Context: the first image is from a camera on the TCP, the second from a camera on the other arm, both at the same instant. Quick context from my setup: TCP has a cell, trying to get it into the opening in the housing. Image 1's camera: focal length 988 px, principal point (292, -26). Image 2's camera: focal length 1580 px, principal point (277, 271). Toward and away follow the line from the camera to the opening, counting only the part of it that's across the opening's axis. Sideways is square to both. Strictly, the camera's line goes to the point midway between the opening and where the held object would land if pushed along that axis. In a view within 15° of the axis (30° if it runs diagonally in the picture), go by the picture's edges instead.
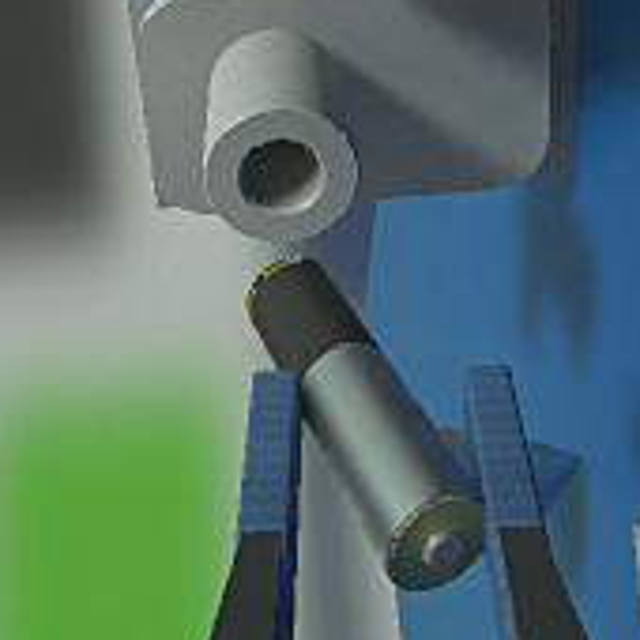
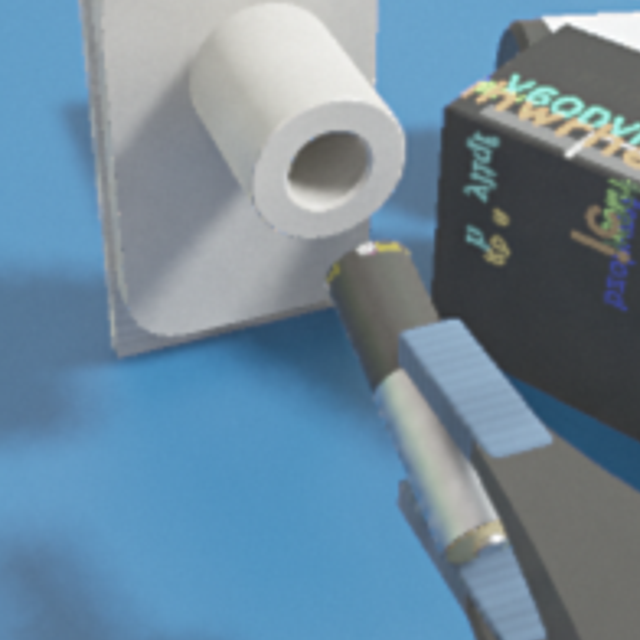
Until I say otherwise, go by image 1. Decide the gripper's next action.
Tilt the cell's rear end 19° left, pivoting on its tip. Move the cell 4.5 mm to the near side. Then guide it straight in.
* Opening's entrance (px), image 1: (281, 177)
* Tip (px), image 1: (287, 293)
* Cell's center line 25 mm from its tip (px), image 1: (352, 398)
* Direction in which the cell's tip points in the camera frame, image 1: [-0.36, -0.30, 0.88]
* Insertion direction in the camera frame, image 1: [-0.04, -0.35, 0.94]
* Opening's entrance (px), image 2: (329, 170)
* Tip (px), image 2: (365, 265)
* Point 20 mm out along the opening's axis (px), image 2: (373, 235)
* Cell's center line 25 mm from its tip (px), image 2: (423, 396)
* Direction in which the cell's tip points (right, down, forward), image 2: [-0.33, -0.80, 0.50]
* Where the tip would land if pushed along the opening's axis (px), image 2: (305, 174)
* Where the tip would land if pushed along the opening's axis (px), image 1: (282, 198)
